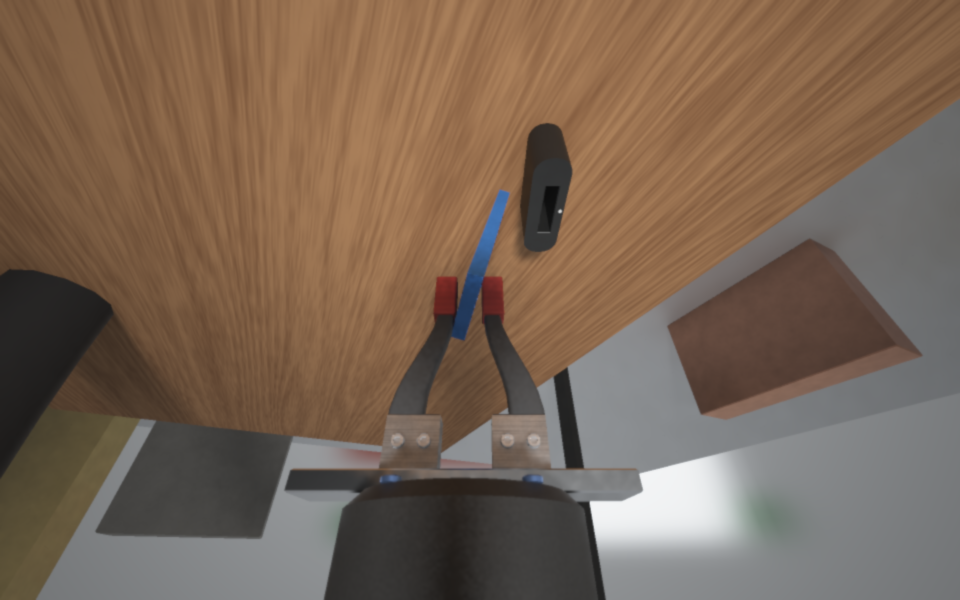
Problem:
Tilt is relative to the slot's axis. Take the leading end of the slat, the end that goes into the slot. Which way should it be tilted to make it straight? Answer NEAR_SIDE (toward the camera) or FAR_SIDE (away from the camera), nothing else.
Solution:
NEAR_SIDE

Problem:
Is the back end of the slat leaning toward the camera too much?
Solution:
Yes

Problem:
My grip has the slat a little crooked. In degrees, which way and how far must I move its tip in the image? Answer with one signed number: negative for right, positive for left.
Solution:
7°

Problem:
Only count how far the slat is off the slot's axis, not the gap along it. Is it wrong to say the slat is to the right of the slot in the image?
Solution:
Yes

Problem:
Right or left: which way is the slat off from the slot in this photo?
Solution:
It's off to the left.

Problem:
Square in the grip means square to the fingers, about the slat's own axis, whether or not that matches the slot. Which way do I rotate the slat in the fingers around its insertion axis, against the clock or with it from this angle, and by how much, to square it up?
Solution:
Against the clock, 14°

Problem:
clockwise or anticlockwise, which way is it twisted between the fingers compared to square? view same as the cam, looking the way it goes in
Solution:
clockwise

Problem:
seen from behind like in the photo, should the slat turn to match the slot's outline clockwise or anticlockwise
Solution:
anticlockwise

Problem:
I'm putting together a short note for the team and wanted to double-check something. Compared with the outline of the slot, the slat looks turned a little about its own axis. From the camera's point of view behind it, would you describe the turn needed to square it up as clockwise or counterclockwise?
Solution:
Counterclockwise

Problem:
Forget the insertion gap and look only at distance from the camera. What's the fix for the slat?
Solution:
Move it away from the camera.
